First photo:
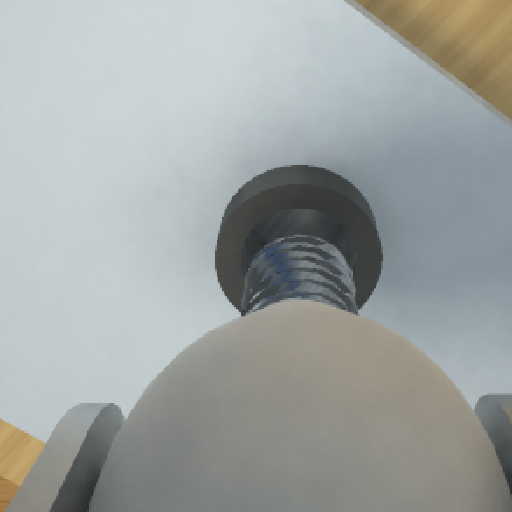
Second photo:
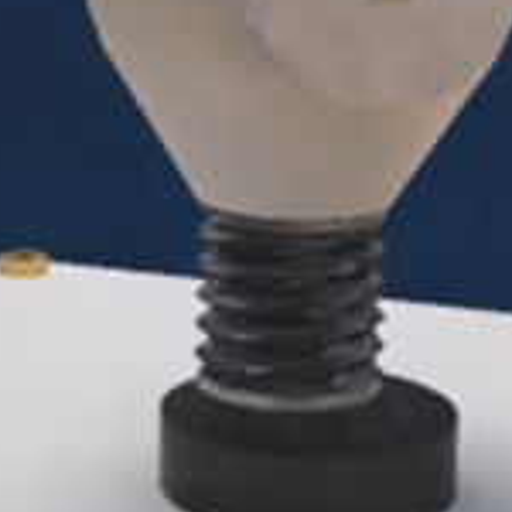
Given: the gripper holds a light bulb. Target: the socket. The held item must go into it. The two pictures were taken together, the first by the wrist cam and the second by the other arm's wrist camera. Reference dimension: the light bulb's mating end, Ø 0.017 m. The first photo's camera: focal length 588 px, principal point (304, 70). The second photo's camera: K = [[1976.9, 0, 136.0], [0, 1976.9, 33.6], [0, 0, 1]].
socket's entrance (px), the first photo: (298, 261)
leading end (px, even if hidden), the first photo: (299, 280)
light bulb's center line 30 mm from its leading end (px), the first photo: (301, 445)
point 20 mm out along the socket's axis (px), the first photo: (299, 351)
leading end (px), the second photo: (287, 386)
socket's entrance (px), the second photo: (308, 407)
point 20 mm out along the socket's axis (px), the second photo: (312, 188)
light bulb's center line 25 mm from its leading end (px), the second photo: (296, 108)
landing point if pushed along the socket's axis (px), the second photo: (287, 409)
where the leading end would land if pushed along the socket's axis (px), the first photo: (299, 272)
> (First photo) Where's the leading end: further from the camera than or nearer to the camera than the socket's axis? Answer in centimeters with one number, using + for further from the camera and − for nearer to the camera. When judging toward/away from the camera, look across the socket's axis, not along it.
+0.2
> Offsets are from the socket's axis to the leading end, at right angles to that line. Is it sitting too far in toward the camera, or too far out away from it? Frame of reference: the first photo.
Too far out away from it
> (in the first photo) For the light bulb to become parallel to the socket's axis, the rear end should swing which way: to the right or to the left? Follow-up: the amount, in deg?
0°
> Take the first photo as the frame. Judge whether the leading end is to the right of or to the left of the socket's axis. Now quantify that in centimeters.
0.0 cm
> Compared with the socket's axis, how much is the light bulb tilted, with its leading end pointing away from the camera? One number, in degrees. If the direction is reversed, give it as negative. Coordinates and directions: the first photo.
+1
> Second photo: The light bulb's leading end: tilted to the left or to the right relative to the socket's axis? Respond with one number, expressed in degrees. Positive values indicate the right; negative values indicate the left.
-1
